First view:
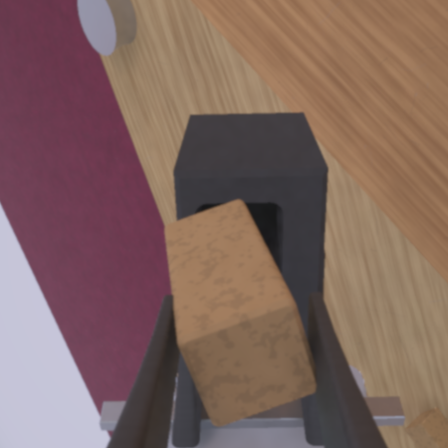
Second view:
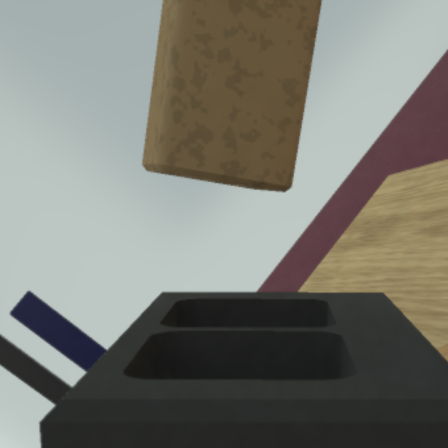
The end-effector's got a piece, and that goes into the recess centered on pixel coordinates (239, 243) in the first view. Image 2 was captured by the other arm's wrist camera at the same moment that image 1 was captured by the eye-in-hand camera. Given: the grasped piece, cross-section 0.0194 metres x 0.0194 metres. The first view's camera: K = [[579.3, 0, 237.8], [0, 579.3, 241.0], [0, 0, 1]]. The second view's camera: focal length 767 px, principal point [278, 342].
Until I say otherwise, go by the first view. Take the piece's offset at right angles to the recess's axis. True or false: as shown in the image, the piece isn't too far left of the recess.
False
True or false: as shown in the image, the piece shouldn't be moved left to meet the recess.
True
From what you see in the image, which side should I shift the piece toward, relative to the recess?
The right
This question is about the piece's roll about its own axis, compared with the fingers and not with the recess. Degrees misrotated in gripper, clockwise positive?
-16°
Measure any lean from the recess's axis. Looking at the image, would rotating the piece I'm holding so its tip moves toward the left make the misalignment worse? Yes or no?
Yes
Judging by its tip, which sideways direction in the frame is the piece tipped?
Left
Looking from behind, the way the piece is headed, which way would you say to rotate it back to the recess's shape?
Clockwise.
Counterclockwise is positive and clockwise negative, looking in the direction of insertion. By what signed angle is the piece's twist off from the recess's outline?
+16°
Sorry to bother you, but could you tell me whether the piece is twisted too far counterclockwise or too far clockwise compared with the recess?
Counterclockwise
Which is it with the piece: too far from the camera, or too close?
Too close to the camera, 7.7 mm.
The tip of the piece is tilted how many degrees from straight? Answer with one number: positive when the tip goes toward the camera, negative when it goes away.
-3°
